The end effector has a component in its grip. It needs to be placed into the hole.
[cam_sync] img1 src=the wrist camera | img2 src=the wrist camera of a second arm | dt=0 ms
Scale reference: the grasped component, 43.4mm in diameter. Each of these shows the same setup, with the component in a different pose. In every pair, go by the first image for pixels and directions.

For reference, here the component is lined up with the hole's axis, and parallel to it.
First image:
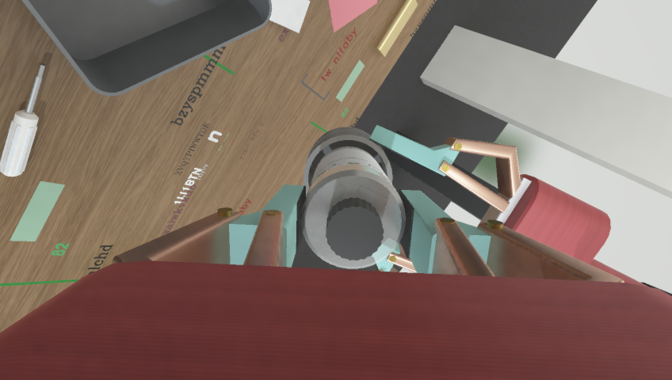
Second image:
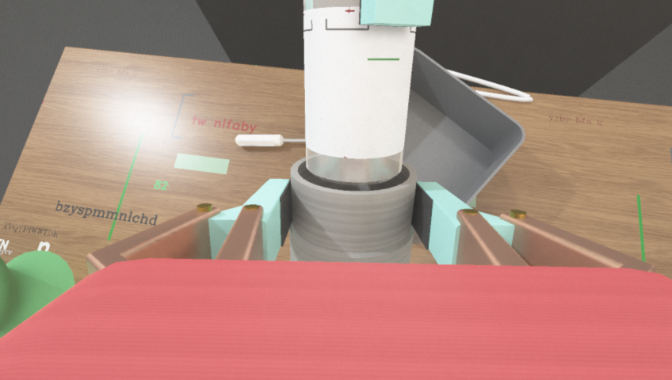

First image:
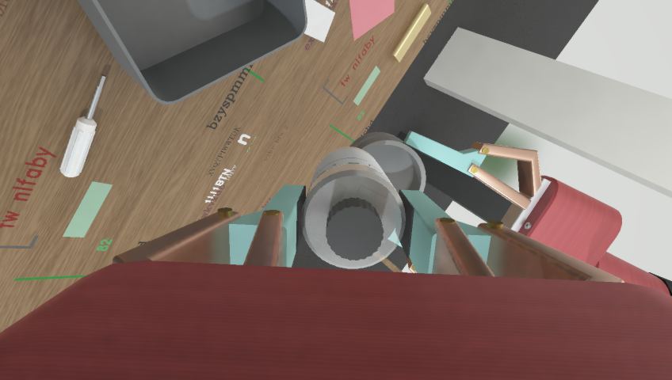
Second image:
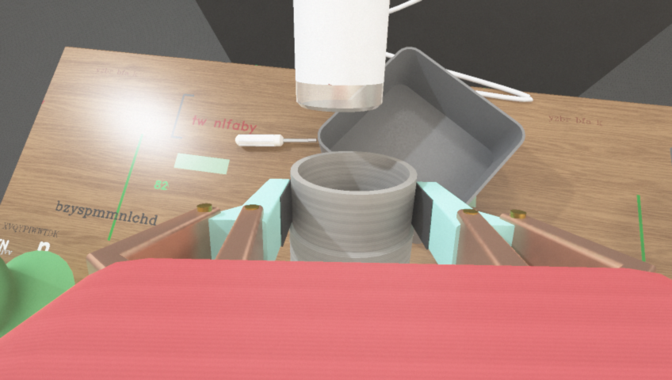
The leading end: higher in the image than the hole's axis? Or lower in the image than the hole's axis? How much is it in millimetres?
5.9 mm higher
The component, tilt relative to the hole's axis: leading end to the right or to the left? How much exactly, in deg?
0 degrees

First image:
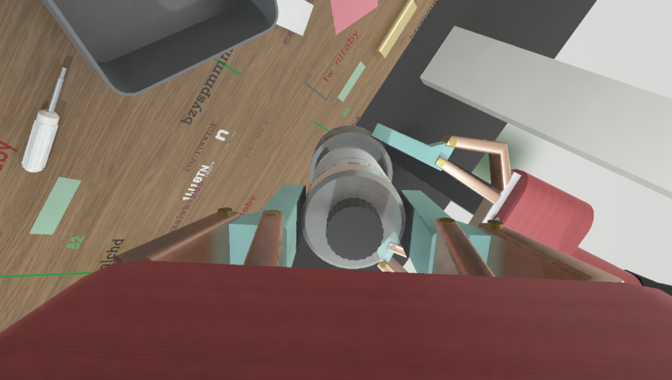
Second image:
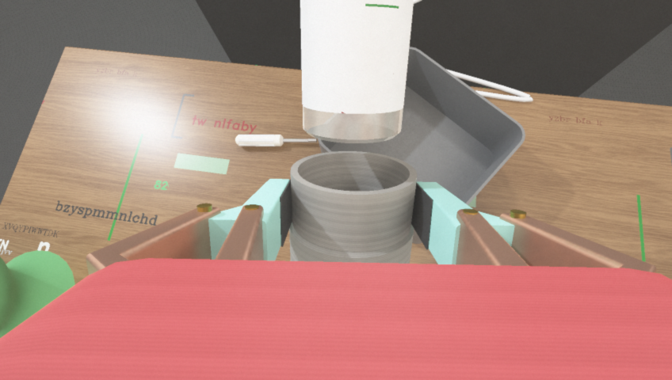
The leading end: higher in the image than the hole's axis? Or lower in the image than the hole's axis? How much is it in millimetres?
0.2 mm lower
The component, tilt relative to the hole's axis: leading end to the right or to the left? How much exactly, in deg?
0 degrees

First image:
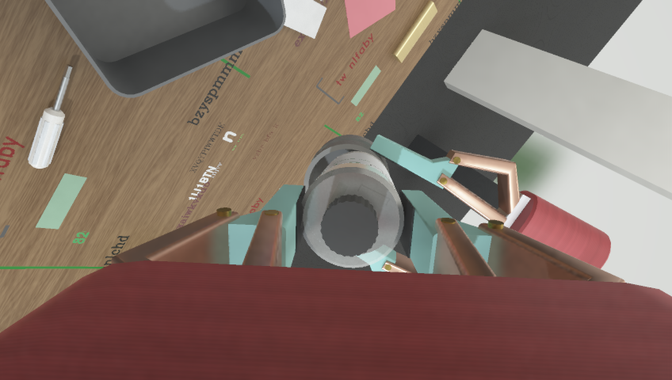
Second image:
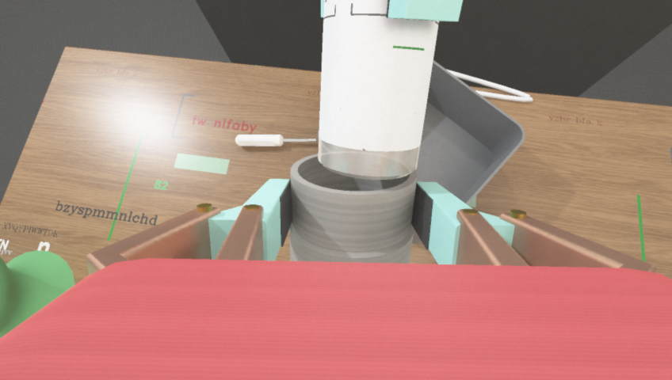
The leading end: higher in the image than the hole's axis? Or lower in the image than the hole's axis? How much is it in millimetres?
3.1 mm higher
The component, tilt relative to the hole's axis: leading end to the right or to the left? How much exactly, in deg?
1 degree right
